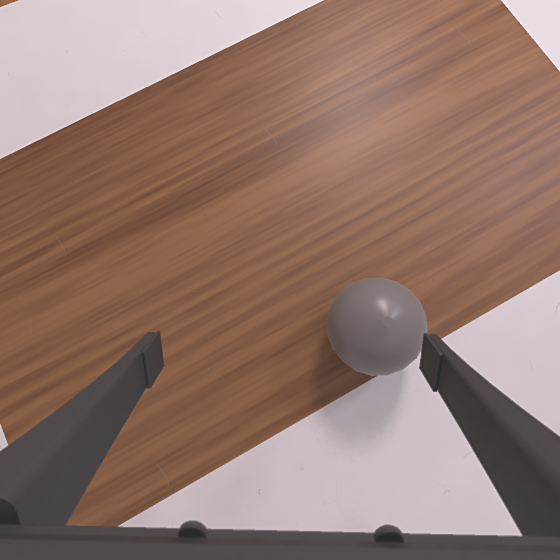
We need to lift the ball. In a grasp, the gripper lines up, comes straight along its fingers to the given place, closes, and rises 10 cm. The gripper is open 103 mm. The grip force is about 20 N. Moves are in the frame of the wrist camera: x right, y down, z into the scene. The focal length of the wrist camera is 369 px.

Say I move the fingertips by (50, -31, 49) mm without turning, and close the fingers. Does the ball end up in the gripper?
No

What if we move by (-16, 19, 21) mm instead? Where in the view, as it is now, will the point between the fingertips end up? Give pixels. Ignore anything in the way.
(253, 382)

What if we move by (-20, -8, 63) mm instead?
(251, 315)

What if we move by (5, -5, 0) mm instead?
(304, 336)

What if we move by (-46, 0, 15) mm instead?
(184, 343)
